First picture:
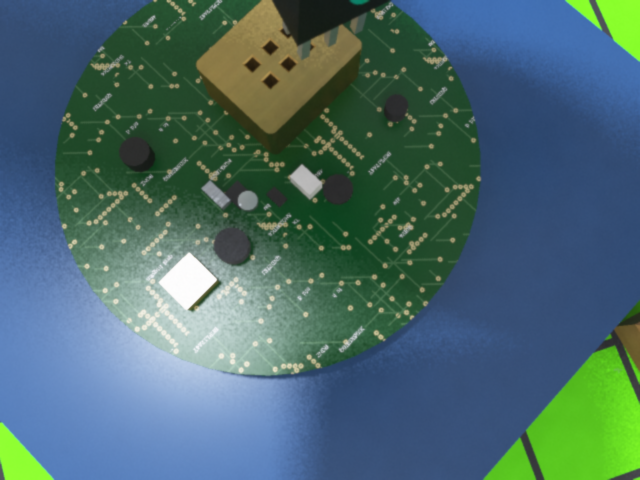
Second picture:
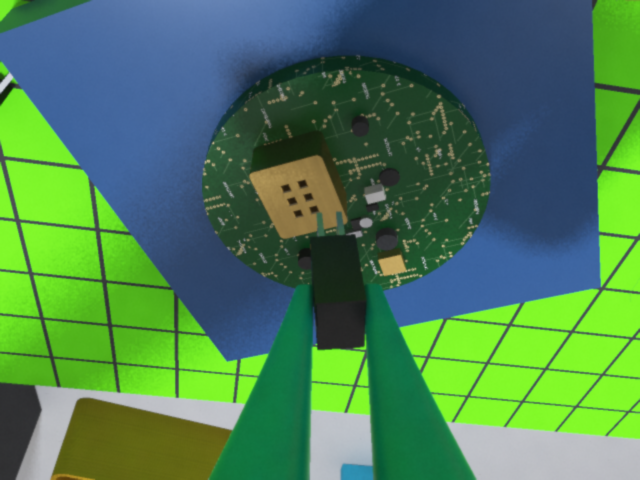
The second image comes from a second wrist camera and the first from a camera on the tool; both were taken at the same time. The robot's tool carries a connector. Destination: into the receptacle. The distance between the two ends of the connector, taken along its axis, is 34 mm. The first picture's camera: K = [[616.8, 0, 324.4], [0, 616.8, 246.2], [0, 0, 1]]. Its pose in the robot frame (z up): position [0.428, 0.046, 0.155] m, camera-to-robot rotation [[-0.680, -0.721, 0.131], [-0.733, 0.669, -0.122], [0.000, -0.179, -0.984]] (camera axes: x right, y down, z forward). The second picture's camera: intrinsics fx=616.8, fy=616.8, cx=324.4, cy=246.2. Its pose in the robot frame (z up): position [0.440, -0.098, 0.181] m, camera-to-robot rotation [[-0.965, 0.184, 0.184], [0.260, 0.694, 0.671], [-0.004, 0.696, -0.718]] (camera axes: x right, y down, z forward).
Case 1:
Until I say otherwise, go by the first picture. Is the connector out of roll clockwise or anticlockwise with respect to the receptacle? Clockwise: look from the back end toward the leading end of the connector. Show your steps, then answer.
Across its leading end, its midline runs from (292, 43) to (352, 14)
Matched to the receptacle, that would run from (298, 51) to (346, 6)
So it's rolled about 17° clockwise
Final answer: Clockwise

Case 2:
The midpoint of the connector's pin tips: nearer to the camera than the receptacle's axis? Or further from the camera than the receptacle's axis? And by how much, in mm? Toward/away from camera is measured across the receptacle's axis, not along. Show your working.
The first picture: leading end at (322, 28), receptacle at (279, 54)
The second picture: leading end at (329, 229), receptacle at (299, 199)
Let g be the gap along the axis, d the offset away from the first picture's camera, and s the offset to the right in the first picture
s ≈ 8.3 mm
In the first picture it looks 3.2 mm out along the axis: 0.47 g + 0.88 d - 0.06 s = 3.2
In the second picture it looks 7.4 mm out along the axis: 0.64 g - 0.25 d - 0.73 s = 7.4
Solving: g = 18.8 mm, d = -5.8 mm
Final answer: 5.8 mm nearer

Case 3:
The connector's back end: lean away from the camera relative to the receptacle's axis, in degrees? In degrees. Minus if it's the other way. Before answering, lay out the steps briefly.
If it were straight, the connector would be seen about 30° from end-on
It's seen about 27° from end-on
Its back end leans 30 - 27 = 3° nearer to the camera, so its leading end points further from the camera
Final answer: -3

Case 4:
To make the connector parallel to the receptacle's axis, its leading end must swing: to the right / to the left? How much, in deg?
3° right

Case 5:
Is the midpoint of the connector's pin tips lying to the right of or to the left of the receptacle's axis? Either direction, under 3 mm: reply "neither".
Right

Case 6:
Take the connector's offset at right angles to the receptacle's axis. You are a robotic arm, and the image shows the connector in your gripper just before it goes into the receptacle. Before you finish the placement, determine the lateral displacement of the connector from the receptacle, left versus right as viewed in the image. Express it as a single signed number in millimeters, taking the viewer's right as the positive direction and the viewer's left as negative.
+8.3 mm
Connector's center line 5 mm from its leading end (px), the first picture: (324, 13)
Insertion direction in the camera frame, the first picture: [0.00, 0.18, 0.98]
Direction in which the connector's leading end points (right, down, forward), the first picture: [-0.06, 0.13, 0.99]
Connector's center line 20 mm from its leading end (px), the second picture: (335, 282)
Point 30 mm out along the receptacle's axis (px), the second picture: (296, 273)
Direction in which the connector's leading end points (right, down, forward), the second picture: [-0.07, -0.67, 0.74]
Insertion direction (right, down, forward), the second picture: [0.00, -0.70, 0.72]
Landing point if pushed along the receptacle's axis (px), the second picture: (329, 185)
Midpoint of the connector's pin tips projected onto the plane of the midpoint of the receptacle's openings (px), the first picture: (323, 78)

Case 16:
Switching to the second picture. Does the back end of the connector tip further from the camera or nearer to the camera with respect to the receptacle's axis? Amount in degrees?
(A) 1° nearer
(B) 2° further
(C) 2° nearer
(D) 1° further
C

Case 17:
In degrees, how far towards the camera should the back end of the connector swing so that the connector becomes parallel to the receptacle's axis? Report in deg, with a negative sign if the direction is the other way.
-2
